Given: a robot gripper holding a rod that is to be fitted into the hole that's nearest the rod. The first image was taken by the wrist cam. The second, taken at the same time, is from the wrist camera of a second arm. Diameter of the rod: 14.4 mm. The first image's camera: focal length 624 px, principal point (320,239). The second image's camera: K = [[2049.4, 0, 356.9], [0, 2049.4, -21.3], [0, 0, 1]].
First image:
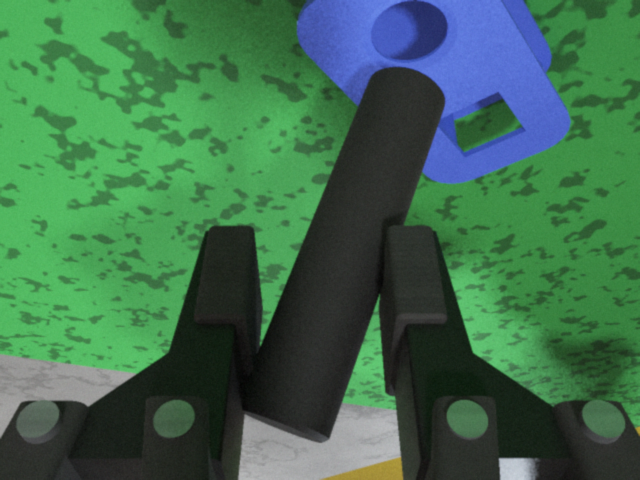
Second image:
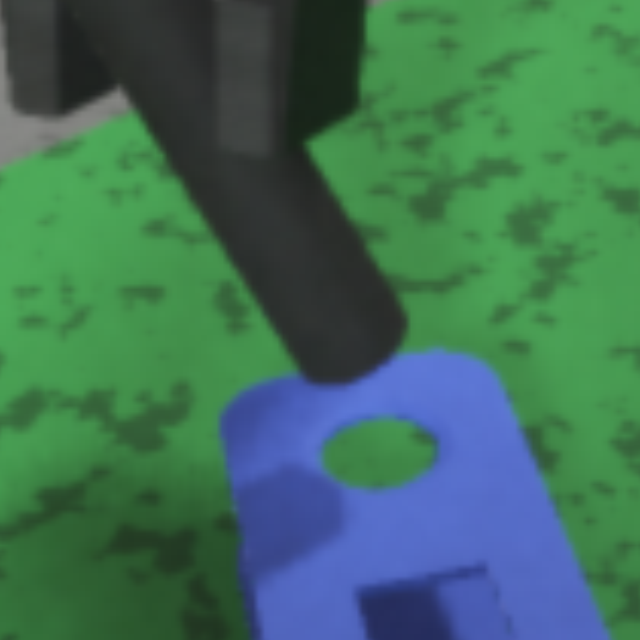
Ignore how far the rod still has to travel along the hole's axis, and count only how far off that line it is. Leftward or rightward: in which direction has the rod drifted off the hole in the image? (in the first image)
Leftward
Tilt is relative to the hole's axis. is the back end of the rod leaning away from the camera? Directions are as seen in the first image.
yes
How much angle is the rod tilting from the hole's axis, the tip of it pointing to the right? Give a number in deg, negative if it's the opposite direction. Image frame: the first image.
22
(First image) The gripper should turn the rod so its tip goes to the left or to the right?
So the tip goes to the left.
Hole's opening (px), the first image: (409,35)
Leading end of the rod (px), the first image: (407,91)
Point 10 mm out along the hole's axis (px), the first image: (413,72)
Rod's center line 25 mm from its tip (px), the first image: (362,209)
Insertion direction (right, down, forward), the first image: [0.00, -0.84, 0.54]
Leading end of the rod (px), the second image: (357,349)
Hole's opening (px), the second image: (378,445)
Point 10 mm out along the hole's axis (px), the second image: (372,377)
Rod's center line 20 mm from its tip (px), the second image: (278,220)
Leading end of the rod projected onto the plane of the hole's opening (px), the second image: (366,445)
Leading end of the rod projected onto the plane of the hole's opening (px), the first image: (402,38)
